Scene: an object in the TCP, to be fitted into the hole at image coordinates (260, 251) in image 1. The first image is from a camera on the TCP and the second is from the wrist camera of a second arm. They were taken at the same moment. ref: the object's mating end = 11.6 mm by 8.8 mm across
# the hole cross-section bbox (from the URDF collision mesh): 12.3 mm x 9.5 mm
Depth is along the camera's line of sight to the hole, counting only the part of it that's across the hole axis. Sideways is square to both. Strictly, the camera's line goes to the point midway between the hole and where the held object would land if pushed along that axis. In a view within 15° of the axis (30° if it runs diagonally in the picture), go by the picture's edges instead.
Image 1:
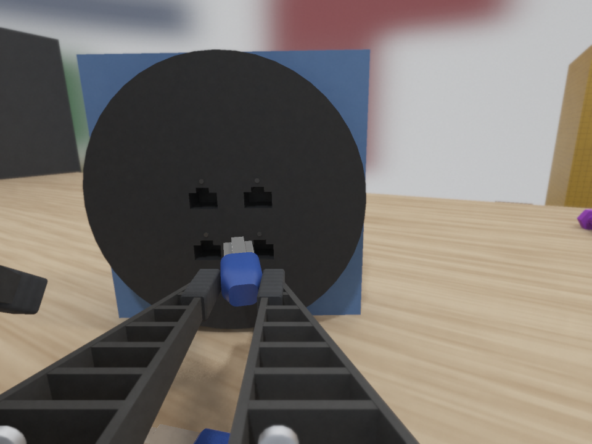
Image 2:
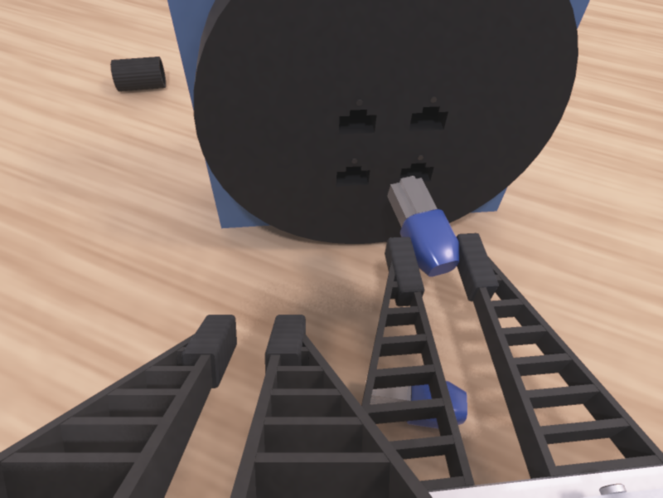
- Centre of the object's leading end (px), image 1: (238, 248)
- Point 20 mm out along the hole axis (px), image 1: (255, 268)
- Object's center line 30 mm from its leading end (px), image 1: (242, 289)
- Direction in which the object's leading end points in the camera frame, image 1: [-0.21, -0.39, 0.90]
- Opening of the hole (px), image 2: (416, 174)
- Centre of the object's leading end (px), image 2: (404, 186)
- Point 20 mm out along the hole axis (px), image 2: (428, 214)
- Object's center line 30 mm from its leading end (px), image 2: (439, 259)
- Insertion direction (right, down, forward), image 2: [-0.11, -0.78, 0.61]
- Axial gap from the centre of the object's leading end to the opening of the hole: 11.5 mm
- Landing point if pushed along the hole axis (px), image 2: (397, 164)
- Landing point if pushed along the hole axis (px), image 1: (242, 240)

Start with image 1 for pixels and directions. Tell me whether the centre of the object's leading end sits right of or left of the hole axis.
Left

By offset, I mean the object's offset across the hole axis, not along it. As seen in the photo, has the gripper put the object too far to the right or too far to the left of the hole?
It has put it too far to the left.

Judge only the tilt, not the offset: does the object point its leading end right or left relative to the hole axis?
Left

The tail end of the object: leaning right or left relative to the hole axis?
Right

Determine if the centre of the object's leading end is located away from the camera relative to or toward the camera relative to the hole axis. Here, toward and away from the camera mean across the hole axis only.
Toward

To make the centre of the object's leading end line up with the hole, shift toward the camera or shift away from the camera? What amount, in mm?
Away, 2.1 mm

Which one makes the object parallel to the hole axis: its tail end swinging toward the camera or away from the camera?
Toward

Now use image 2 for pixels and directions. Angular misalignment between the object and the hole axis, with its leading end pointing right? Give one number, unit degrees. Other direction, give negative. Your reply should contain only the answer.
-7.9
